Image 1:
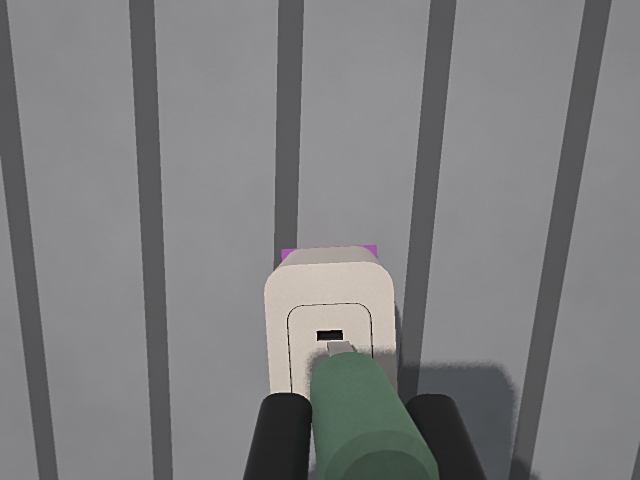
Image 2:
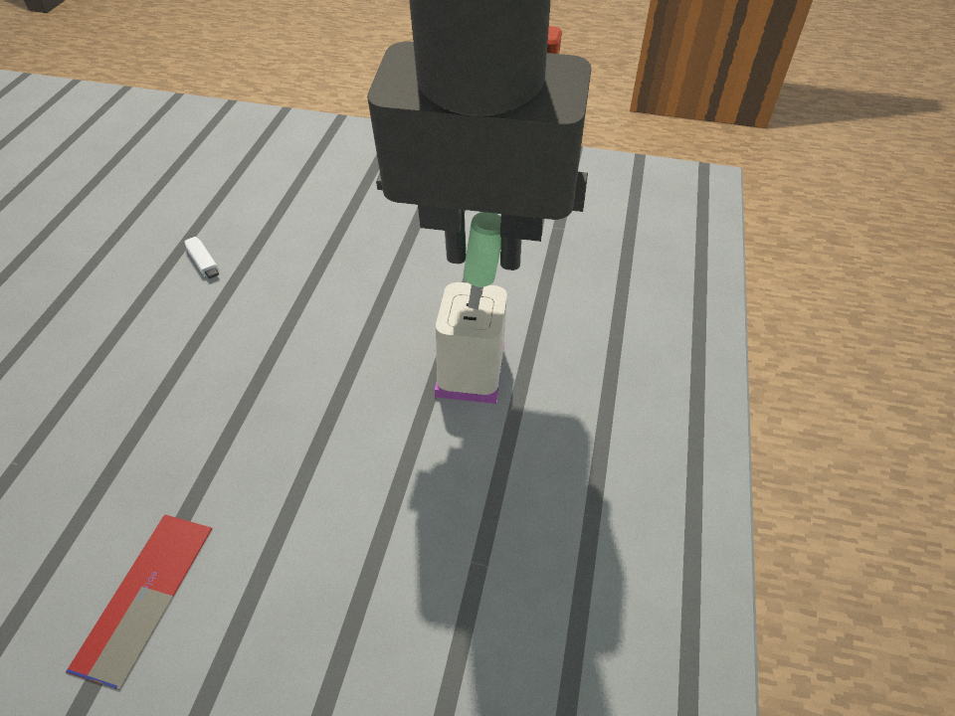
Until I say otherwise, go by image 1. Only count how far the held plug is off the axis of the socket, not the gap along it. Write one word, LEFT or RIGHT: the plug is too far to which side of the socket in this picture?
RIGHT
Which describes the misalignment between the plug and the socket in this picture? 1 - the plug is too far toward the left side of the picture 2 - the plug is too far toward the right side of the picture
2
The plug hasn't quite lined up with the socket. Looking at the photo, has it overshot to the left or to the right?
It has overshot to the right.
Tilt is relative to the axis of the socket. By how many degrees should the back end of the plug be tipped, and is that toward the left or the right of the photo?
6°, toward the left.
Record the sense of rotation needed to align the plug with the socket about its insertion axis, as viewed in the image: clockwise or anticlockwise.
anticlockwise
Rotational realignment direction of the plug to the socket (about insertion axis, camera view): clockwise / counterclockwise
counterclockwise
